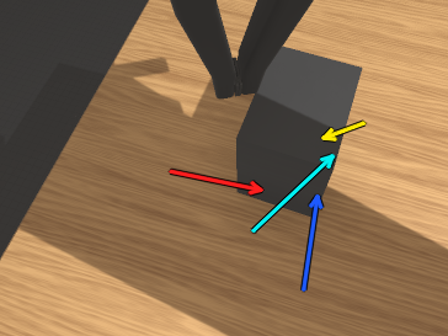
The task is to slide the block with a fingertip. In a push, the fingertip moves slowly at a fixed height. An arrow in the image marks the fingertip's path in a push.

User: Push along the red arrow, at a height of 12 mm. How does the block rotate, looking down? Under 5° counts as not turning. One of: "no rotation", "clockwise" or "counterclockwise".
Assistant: counterclockwise
